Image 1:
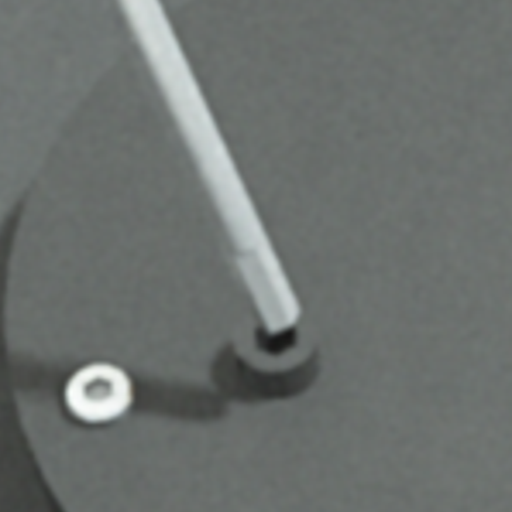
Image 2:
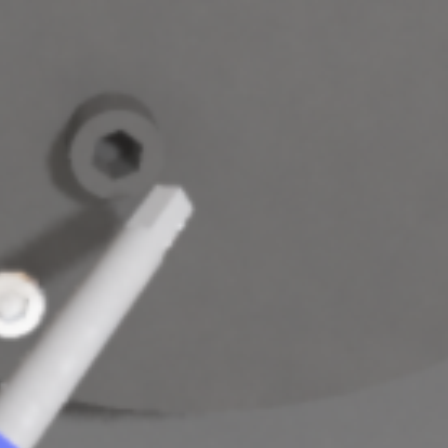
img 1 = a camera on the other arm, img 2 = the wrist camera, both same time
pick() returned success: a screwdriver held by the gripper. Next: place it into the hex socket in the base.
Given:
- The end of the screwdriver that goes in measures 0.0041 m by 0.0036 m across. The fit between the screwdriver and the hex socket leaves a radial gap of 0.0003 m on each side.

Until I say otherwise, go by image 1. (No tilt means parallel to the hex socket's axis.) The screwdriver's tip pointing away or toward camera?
toward
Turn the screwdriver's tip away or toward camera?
away
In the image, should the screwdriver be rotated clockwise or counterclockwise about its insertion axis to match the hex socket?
counterclockwise
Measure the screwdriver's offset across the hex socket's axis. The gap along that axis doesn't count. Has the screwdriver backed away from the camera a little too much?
No
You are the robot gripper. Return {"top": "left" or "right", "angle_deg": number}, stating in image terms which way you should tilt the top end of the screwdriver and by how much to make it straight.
{"top": "right", "angle_deg": 13.1}
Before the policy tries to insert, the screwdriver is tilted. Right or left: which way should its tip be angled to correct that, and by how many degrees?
Left, 13.1 degrees
